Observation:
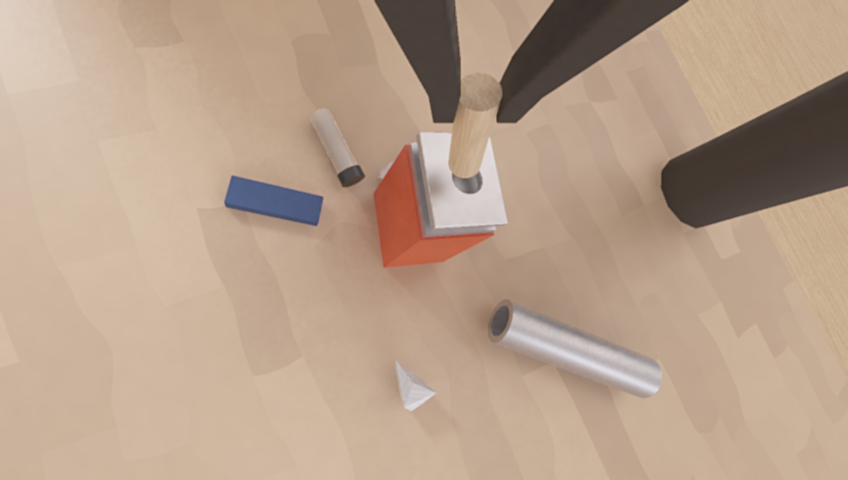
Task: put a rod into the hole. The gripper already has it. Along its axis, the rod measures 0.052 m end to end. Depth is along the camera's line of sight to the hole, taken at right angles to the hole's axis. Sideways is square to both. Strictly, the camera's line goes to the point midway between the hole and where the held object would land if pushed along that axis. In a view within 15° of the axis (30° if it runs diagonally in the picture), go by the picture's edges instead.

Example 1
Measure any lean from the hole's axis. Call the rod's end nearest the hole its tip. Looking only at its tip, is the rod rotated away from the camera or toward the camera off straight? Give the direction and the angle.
Away from the camera, 14°
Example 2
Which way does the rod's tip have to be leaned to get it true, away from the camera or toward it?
Toward
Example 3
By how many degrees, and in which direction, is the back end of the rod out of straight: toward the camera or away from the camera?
14°, toward the camera
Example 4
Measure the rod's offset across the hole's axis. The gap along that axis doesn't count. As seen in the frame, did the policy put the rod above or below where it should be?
Above
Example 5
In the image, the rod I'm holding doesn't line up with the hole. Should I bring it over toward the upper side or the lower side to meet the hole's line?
lower
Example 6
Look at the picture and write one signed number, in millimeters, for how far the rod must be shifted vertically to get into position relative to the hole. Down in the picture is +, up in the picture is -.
+6.3 mm
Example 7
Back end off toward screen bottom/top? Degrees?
Toward screen top, 15°
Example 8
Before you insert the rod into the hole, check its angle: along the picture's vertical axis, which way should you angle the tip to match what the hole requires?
Up
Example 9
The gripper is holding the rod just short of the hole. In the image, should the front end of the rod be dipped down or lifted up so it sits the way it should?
up
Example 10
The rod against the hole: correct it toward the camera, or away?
away
